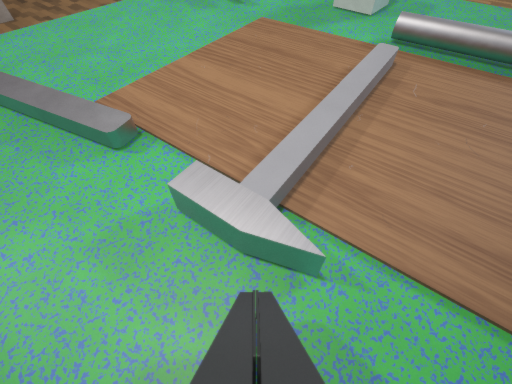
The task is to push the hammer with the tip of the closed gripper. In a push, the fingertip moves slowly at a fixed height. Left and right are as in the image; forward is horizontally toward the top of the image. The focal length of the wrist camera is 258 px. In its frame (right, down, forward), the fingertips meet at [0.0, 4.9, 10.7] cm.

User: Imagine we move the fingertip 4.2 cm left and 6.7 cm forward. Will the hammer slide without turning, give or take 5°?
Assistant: No.

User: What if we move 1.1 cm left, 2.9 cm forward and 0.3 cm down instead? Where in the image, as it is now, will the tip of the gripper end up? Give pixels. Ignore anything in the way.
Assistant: [233, 249]

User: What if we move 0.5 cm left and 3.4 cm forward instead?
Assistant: [246, 237]

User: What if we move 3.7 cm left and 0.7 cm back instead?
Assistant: [163, 328]
